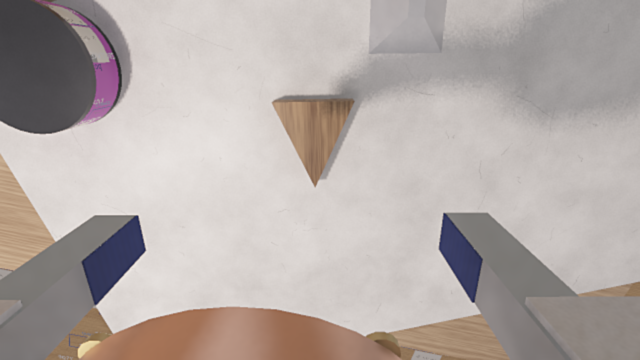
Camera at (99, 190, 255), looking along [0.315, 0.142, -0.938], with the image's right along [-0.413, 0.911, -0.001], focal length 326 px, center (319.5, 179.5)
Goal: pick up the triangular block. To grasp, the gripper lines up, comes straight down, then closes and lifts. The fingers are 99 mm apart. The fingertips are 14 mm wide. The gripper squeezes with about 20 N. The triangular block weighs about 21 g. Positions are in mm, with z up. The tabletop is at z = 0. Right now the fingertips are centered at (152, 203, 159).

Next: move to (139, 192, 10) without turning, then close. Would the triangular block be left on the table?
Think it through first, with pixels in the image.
Open fingertips: (234, 113) and (367, 112)
Their height above the table: 10 mm
Way in: clear.
The fingers overlap it by 8 mm from their tips.
Width at the pads: 57 mm
Once gripped, the pads press on it about 10° from head-on.
Weight: about 21 g
Center of mass: (314, 130), 13 mm horizontally from the middle of where it's gripped
The pads can hold that.
Answer: No.

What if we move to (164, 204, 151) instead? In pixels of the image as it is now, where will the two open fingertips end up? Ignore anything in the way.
(147, 249) and (415, 247)

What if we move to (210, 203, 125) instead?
(150, 293) and (352, 292)

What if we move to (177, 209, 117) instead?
(186, 235) and (392, 233)

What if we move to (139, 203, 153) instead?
(161, 193) and (453, 191)

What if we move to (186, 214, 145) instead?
(166, 293) and (407, 291)

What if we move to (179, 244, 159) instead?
(232, 331) and (495, 329)

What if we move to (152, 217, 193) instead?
(127, 320) and (535, 318)

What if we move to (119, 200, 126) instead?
(197, 120) and (447, 118)
